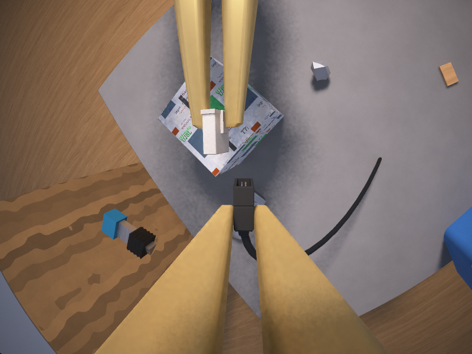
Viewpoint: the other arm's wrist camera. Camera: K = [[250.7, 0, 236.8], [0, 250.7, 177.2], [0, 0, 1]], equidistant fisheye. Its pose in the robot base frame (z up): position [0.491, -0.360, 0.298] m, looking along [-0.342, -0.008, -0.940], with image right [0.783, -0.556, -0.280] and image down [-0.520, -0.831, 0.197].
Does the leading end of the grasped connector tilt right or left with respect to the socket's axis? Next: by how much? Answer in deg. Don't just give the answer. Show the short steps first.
Leading end at [217, 153]
20 mm back along its center line: [216, 112]
If it were straight, that would be at [216, 112]
The difference has a component of 0.7 px left
At about 2.03 px/mm, that's 0.7 / 2.03 = 0.3 mm
Its back end leans asin(0.3 / 20) = 1° that way, so its leading end points right
Answer: Right, 1°

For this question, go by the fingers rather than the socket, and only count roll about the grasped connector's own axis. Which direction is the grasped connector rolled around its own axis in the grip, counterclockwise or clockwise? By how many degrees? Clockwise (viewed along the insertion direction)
Clockwise, 7°

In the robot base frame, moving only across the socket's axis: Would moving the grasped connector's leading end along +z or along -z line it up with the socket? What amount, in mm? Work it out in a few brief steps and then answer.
Move right ≈ 13.5 mm, along [0.78, -0.55, -0.31]
Move to the far side ≈ 5.7 mm, along [-0.26, 0.16, -0.95]
z: 13.5 × -0.31 + 5.7 × -0.95 = -9.6 mm
Answer: -z, 9.6 mm

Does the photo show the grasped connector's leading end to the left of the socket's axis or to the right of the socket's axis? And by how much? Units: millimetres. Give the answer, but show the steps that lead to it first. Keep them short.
Leading end at [217, 153], socket at [243, 182]
Gap along the axis ≈ 15.9 mm
Pushed straight in, it lands at [217, 184]
Its miss has a component of 26.2 px left
Scale that way ≈ 1.94 px/mm
Offset = 26.2 / 1.94 = 13.5 mm
Answer: Left, 13.5 mm

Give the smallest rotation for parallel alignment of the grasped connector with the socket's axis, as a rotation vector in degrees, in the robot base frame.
[1, -1, -1]

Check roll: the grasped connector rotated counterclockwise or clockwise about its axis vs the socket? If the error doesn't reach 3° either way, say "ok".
Clockwise

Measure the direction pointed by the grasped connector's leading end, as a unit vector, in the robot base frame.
[-0.55, -0.83, 0.04]

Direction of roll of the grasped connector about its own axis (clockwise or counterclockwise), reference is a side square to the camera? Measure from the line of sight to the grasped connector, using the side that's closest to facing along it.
Clockwise

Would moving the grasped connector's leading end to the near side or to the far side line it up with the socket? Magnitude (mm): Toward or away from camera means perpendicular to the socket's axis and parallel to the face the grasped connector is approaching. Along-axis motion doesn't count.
Unclear from this view: somewhere between 2.0 mm to the near side and 9.0 mm to the far side. I'd look again from closer, or from another side.

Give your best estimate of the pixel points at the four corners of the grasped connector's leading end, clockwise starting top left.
[203, 154], [218, 152], [229, 151], [216, 154]

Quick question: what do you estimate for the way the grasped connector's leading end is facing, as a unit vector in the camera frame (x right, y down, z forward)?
[0.02, 0.99, 0.16]
